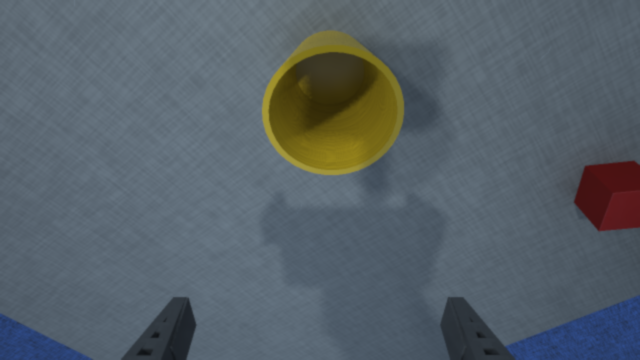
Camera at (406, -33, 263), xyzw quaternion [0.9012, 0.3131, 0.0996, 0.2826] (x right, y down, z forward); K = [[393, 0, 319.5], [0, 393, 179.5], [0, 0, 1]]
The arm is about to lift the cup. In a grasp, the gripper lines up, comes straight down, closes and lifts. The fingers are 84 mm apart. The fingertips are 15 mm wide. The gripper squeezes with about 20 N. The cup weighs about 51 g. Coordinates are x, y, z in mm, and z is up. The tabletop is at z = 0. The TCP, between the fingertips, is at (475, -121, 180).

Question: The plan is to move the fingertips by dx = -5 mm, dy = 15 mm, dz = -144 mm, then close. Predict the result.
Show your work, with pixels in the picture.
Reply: Open fingertips: (258, 96) and (395, 97)
Their height above the table: 36 mm
Way in: clear.
The fingers overlap it by 36 mm from their tips.
Width at the pads: 72 mm
Once gripped, the pads press on it head-on.
Weight: about 51 g
Center of mass: (331, 89), 4 mm horizontally from the middle of where it's gripped
The pads can hold that.
Answer: It's held firmly, and lifts cleanly.
